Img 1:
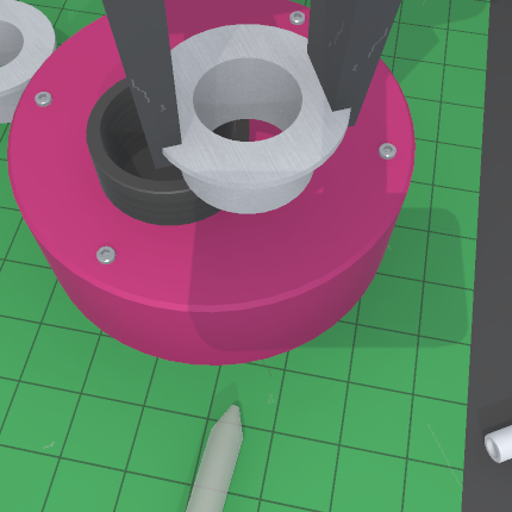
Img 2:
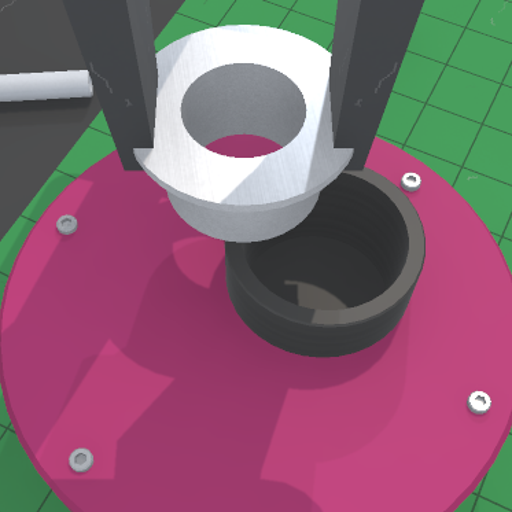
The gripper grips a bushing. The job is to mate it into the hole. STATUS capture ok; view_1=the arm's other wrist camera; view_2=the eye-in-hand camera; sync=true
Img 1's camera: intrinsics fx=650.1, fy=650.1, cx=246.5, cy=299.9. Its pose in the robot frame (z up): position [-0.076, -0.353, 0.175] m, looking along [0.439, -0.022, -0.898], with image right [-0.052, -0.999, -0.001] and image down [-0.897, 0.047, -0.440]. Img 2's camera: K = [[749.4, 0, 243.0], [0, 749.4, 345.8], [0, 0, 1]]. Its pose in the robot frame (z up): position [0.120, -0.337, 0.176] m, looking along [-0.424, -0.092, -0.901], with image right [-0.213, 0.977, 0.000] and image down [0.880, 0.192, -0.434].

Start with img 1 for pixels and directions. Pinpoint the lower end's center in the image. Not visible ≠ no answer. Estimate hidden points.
[247, 156]
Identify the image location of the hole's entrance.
[167, 125]
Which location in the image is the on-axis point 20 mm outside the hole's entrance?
[157, 63]
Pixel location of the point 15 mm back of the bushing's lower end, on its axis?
[247, 113]
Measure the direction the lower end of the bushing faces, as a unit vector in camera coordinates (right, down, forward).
[0.00, 0.43, 0.90]
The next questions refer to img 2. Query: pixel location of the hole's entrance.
[325, 236]
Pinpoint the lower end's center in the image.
[243, 177]
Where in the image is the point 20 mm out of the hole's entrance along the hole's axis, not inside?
[336, 172]
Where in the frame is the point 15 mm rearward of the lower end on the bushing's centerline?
[243, 126]
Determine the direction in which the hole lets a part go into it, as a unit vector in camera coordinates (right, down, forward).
[0.00, 0.43, 0.90]
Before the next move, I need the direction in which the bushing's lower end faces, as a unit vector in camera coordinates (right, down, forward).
[0.00, 0.44, 0.90]
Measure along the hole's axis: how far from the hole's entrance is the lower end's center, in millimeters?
0 mm
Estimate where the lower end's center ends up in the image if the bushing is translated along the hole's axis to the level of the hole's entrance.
[243, 178]
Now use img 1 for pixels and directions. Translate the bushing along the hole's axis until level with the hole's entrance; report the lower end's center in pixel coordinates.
[247, 157]
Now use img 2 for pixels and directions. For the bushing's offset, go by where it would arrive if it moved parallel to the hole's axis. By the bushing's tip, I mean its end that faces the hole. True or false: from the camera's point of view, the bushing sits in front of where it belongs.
False
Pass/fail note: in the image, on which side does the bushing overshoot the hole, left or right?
Left
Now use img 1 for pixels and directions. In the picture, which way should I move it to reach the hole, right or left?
left
